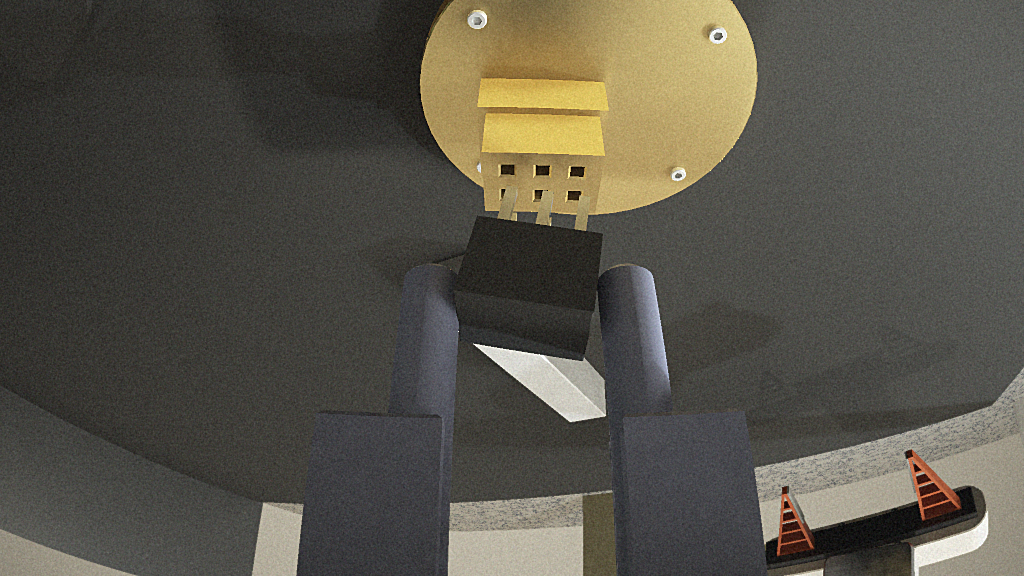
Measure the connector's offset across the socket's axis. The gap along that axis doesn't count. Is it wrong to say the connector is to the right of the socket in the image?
No
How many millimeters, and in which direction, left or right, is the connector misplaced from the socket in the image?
1.2 mm, right
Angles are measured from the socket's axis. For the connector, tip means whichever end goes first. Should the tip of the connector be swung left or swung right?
It should be swung left.
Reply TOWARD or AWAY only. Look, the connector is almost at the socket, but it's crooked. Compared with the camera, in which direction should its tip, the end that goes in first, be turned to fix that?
TOWARD
